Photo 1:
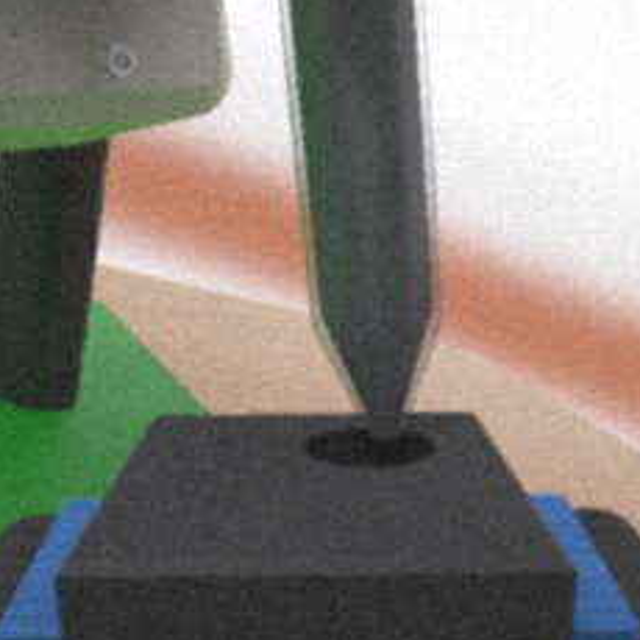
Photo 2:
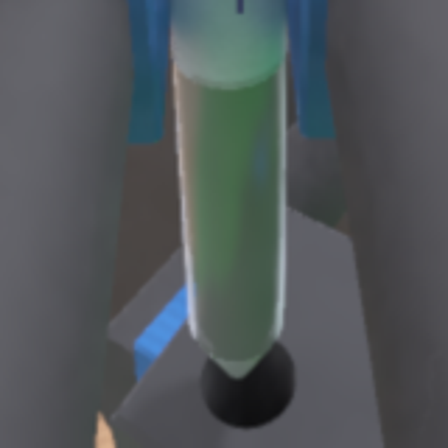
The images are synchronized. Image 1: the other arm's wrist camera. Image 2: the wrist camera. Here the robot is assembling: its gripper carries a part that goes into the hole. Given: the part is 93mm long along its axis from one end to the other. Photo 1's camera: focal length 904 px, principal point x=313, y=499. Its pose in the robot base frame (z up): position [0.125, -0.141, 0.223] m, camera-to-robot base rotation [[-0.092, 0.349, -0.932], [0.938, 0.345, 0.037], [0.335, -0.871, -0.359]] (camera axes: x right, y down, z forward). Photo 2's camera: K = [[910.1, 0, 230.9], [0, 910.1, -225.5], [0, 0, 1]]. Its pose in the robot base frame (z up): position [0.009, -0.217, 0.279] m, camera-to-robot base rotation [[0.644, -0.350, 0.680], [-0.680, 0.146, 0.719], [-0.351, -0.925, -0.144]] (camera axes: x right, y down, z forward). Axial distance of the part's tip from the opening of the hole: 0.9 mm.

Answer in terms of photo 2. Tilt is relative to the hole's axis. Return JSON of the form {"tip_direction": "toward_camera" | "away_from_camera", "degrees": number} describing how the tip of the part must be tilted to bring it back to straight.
{"tip_direction": "toward_camera", "degrees": 4}
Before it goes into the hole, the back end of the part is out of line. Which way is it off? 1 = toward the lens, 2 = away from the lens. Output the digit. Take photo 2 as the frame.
1
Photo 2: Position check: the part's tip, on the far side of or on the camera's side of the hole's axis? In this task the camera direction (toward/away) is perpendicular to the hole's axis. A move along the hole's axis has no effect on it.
Far side
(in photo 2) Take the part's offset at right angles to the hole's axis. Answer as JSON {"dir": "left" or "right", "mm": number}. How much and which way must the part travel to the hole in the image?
{"dir": "right", "mm": 1}
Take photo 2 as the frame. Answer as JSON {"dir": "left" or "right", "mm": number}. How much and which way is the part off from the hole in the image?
{"dir": "left", "mm": 1}
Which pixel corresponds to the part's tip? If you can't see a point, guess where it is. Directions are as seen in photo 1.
x=386, y=435
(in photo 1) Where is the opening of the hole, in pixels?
x=368, y=446
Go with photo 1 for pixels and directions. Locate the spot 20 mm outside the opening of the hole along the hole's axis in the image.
x=371, y=182
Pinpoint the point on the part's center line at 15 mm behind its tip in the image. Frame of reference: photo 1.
x=371, y=241
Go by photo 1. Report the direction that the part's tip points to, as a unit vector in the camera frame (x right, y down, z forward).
[0.11, 0.93, 0.34]
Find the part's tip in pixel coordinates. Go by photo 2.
x=237, y=365
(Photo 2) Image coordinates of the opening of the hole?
x=248, y=378
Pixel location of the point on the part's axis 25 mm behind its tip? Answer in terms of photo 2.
x=233, y=210
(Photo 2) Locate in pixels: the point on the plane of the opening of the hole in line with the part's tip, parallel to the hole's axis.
x=238, y=371
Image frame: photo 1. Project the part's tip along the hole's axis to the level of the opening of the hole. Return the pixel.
x=386, y=446
